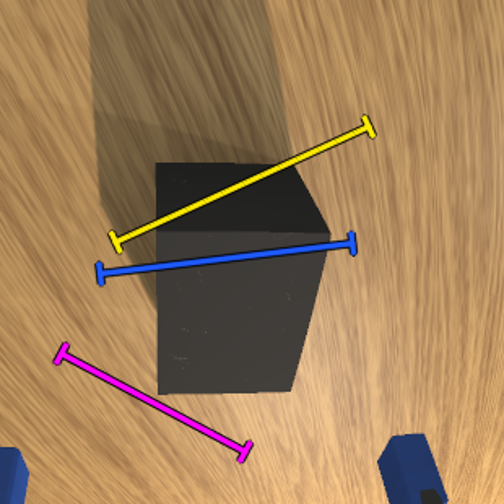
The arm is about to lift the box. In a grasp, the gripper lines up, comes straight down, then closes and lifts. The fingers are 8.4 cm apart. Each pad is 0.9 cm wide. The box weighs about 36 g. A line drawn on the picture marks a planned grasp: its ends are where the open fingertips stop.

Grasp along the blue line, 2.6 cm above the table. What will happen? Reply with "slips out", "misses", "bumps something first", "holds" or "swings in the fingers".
holds
